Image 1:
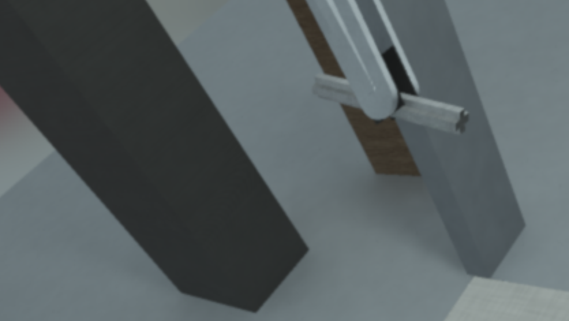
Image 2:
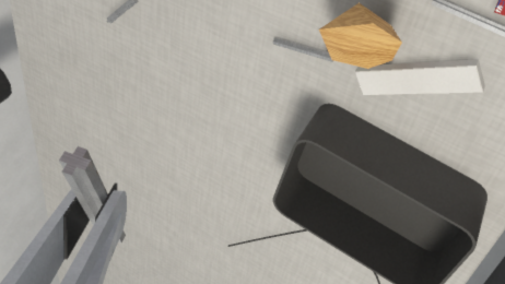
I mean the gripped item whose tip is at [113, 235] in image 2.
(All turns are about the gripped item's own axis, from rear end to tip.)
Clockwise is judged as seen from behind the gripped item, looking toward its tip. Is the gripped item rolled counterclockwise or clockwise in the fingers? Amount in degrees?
Clockwise, 17 degrees

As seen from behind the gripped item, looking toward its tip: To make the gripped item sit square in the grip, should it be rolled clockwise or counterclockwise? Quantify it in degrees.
Counterclockwise, 17 degrees
